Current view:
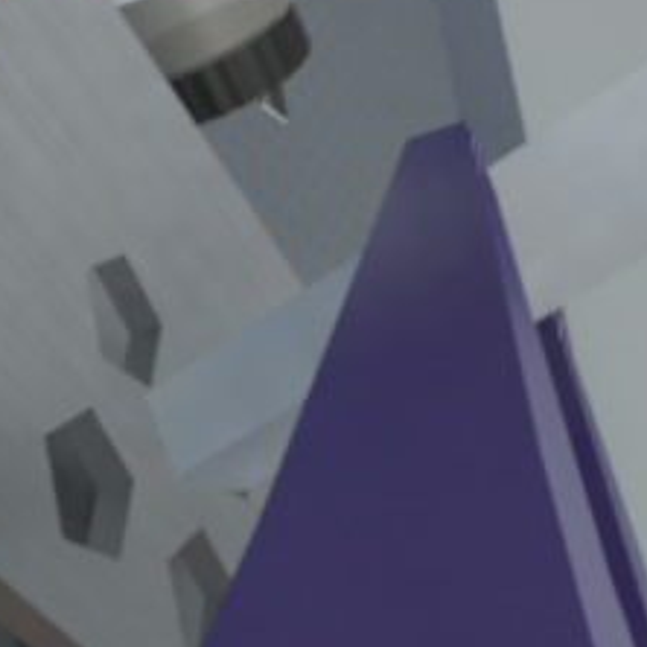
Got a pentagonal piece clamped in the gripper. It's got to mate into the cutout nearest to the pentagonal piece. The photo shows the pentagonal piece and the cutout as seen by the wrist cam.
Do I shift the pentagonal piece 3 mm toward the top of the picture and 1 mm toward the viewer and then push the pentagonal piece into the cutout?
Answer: No. That move goes the wrong way. Swing the pentagonal piece's tail end 13° toward the bottom of the picture and 13° away from the viewer, pivoting on its leading end. Move the pentagonal piece 3 mm toward the bottom of the picture and 1 mm toward the viewer. Then push it straight in.
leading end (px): [197, 432]
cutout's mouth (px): [91, 484]
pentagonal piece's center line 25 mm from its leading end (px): [356, 333]
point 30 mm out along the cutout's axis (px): [323, 422]
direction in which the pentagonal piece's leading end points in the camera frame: [-0.75, 0.48, 0.45]
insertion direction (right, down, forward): [-0.92, 0.27, 0.27]
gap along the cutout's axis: 14 mm
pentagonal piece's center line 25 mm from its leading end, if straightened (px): [396, 379]
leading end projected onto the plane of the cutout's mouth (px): [93, 461]
